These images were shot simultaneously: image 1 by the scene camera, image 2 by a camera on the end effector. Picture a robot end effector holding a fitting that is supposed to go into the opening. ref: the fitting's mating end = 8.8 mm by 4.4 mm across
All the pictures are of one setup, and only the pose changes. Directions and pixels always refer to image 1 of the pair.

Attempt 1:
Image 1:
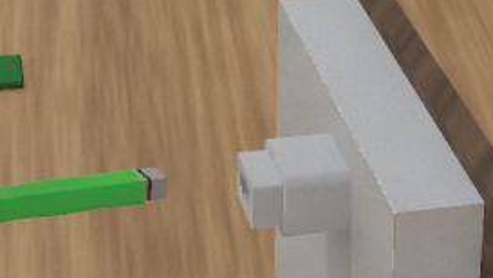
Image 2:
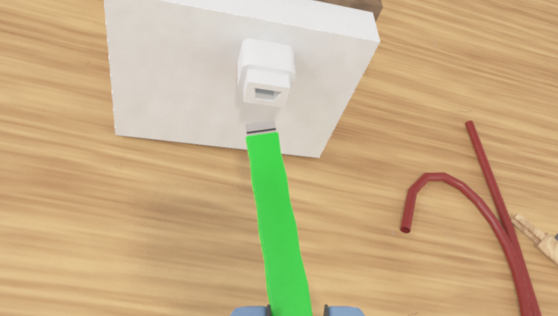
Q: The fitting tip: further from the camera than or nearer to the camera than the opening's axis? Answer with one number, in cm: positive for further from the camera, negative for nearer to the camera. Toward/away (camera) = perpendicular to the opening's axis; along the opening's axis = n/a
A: 0.13

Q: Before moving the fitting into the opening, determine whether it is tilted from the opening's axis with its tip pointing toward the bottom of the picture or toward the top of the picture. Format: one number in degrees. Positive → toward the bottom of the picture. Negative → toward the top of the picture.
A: -1

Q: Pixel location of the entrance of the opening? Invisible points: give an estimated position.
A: (244, 190)

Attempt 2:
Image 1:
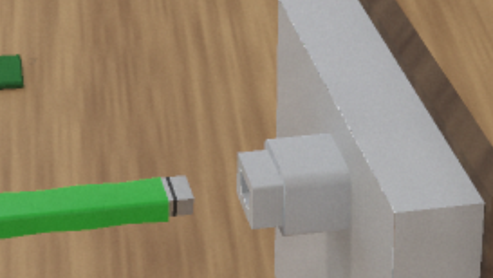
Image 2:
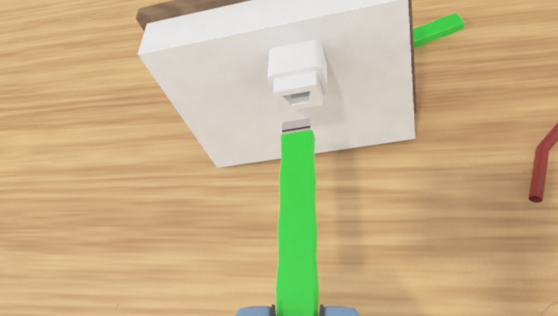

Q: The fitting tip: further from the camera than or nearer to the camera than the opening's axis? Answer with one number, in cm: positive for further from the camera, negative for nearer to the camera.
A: 0.01

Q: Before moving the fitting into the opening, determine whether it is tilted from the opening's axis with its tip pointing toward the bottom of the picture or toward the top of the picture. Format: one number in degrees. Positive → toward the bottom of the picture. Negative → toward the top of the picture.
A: 0

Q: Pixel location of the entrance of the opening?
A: (244, 190)
